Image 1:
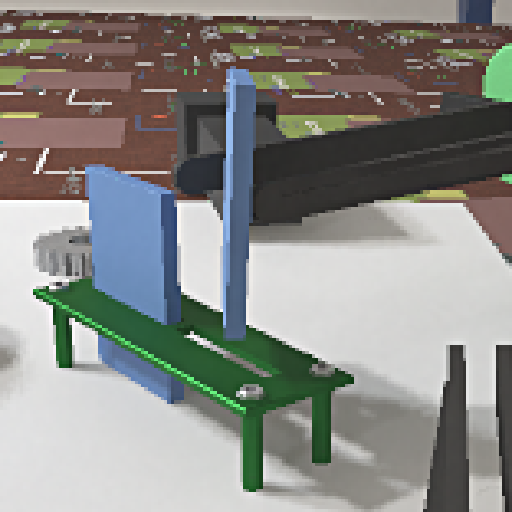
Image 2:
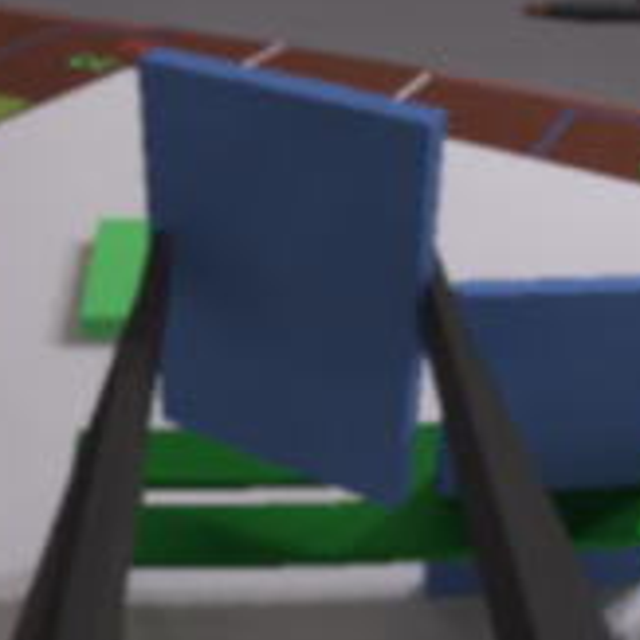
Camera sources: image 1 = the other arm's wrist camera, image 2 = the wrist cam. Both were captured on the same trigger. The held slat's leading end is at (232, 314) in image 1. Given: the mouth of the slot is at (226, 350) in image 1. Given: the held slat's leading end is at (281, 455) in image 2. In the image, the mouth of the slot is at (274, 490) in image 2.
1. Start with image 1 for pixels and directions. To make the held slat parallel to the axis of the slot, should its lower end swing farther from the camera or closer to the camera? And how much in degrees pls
2.1 deg farther
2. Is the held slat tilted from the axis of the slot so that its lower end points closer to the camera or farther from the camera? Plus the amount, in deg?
2.1 deg closer
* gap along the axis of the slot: 9.0 mm
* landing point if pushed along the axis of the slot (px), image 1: (232, 346)
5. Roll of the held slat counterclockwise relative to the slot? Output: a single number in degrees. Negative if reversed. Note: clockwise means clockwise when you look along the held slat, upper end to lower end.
-32.1
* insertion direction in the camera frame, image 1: [-0.05, 0.94, 0.35]
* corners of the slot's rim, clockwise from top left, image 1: (174, 329), (192, 325), (283, 372), (264, 377)
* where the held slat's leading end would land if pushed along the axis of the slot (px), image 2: (281, 501)
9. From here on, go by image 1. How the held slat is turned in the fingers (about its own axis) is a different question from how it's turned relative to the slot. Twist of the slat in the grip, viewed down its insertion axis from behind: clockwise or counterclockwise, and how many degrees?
Clockwise 30.8°
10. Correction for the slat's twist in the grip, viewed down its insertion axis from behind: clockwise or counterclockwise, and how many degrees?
Counterclockwise 30.8°
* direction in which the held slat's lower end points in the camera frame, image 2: [0.01, 0.87, 0.49]
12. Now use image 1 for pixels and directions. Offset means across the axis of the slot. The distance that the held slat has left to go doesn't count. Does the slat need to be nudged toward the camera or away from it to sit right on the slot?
Toward it
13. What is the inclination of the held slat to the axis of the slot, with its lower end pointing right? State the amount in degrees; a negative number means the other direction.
-3.4
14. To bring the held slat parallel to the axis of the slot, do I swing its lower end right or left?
right
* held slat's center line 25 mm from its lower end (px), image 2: (282, 319)
